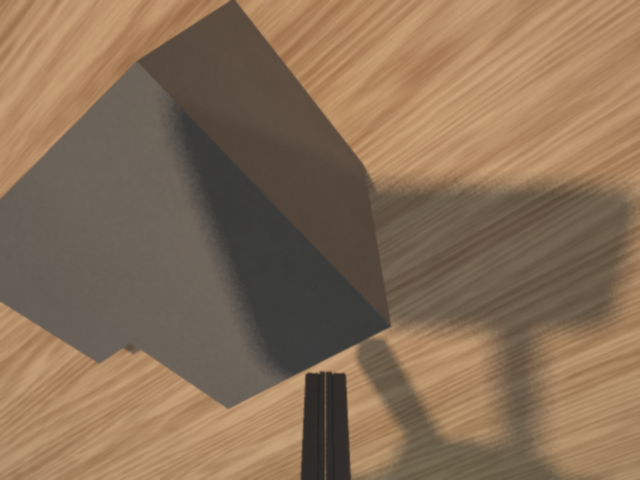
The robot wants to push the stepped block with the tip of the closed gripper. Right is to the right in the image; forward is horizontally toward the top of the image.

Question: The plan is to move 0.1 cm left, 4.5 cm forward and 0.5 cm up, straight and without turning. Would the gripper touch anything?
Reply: Yes

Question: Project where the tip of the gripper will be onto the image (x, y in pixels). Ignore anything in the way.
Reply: (320, 249)

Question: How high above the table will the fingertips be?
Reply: 4.7 cm

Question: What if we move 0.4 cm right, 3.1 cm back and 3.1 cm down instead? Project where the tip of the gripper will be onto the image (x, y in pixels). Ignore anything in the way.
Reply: (337, 366)

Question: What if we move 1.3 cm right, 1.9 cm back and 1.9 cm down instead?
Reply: (367, 375)

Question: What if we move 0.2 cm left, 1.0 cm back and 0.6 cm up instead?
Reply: (317, 432)
